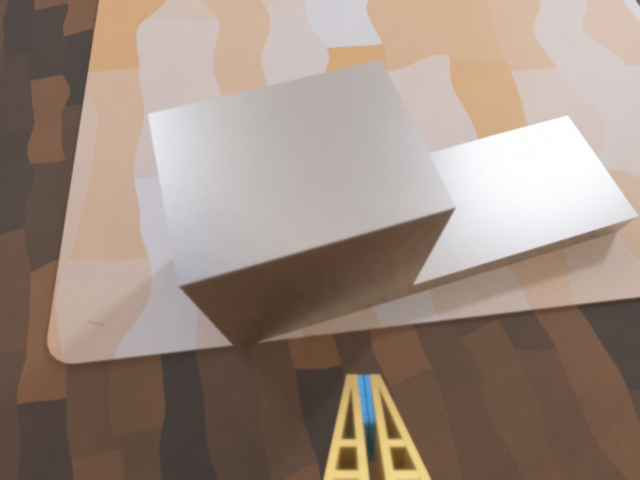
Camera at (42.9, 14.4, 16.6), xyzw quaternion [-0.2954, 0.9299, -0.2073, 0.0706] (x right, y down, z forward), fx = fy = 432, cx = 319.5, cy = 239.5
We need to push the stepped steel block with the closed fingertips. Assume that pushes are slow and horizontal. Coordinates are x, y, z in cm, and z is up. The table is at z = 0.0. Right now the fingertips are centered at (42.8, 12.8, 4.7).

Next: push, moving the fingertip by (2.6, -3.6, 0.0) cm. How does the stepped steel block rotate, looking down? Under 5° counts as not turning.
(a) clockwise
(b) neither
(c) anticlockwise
b
